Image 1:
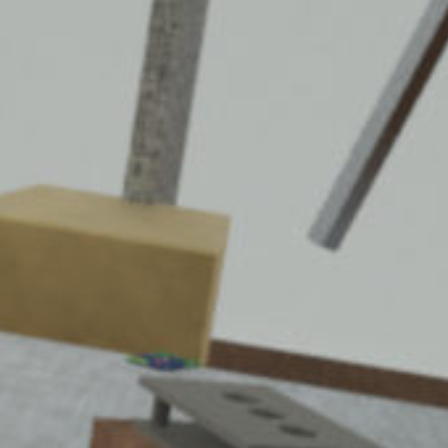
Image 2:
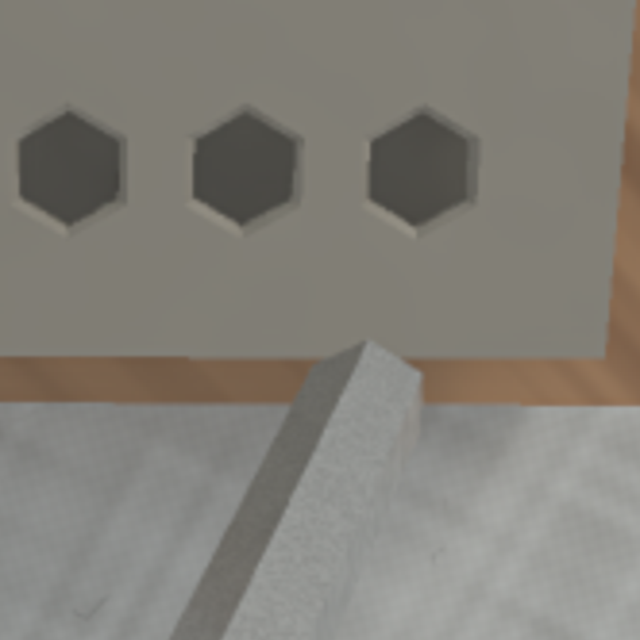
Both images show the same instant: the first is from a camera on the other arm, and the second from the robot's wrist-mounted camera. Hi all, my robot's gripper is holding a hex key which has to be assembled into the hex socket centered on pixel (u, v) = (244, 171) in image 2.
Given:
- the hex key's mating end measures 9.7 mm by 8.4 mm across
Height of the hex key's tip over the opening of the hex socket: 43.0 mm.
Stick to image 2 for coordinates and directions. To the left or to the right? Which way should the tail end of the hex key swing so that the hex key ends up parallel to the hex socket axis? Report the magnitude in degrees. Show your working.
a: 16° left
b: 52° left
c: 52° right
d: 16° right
Tip at (368, 395)
30 mm back along its center line: (284, 573)
If it were straight, that would be at (414, 503)
The difference has a component of 124.0 px to the left
At about 15.11 px/mm, that's 124.0 / 15.11 = 8.2 mm
Its tail end leans asin(8.2 / 30) = 16° that way, so its tip points to the right
=> d
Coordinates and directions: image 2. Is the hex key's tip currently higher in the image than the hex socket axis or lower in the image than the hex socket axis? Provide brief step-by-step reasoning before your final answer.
Tip at (368, 395), hex socket at (244, 171)
Gap along the axis ≈ 43.0 mm
Pushed straight in, it lands at (320, 285)
Its miss has a component of 114.1 px toward the bottom of the picture
Scale that way ≈ 11.02 px/mm
Offset = 114.1 / 11.02 = 10.4 mm
=> lower
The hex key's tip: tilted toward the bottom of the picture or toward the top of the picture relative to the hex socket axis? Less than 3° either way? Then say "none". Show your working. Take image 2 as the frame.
Tip at (368, 395)
30 mm back along its center line: (284, 573)
If it were straight, that would be at (414, 503)
The difference has a component of 78.1 px toward the bottom of the picture
At about 14.47 px/mm, that's 78.1 / 14.47 = 5.4 mm
Its tail end leans asin(5.4 / 30) = 10° that way, so its tip points toward the top of the picture
=> up
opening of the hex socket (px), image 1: (268, 413)
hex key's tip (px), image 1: (321, 243)
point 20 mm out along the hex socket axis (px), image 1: (283, 335)
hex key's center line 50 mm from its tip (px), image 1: (418, 59)
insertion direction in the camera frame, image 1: [-0.16, 0.97, 0.20]
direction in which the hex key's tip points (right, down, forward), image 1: [-0.42, 0.84, 0.36]
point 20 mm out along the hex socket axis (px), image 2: (257, 208)
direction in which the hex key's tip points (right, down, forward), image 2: [0.28, -0.53, 0.80]
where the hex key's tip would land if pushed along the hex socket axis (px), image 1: (291, 408)
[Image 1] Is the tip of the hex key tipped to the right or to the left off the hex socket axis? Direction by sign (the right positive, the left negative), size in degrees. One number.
-17
